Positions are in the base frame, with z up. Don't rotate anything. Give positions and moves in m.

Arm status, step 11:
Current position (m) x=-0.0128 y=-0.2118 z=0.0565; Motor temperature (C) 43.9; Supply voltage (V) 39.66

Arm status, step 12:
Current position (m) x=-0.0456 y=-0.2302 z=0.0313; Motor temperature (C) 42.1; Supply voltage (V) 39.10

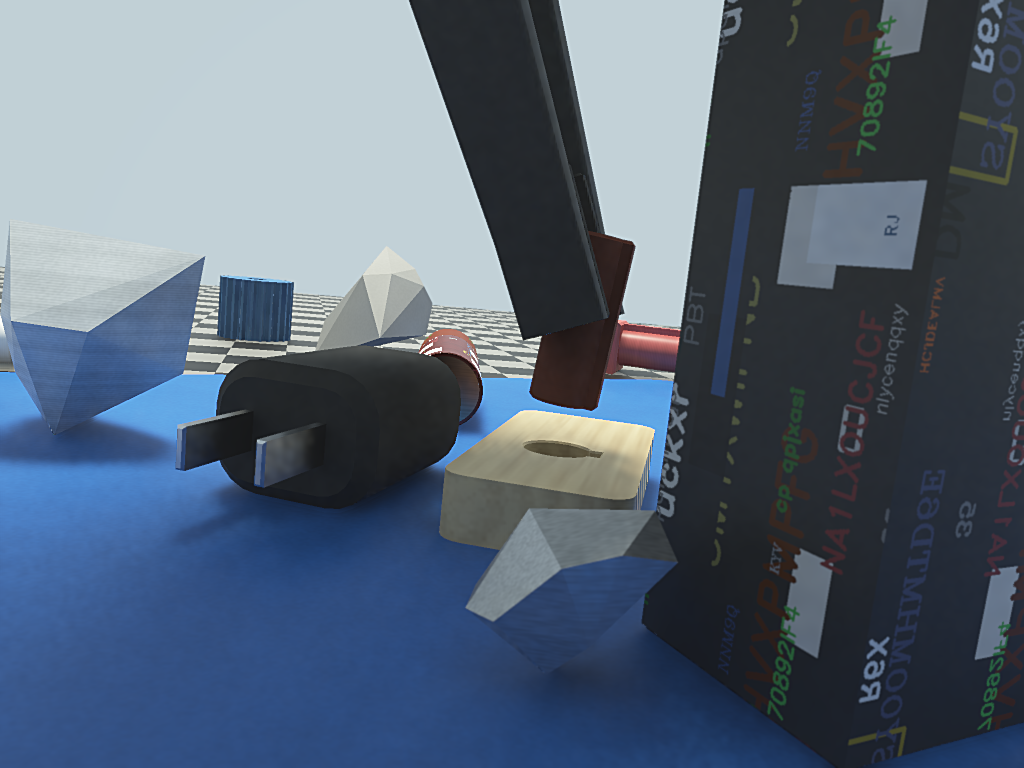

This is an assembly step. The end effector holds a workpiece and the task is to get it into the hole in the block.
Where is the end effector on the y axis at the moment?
-0.2302

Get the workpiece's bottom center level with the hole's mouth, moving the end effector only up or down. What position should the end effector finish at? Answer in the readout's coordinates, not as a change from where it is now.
x=-0.0456 y=-0.2302 z=0.0232

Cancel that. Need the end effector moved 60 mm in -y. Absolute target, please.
x=-0.0456 y=-0.2902 z=0.0313
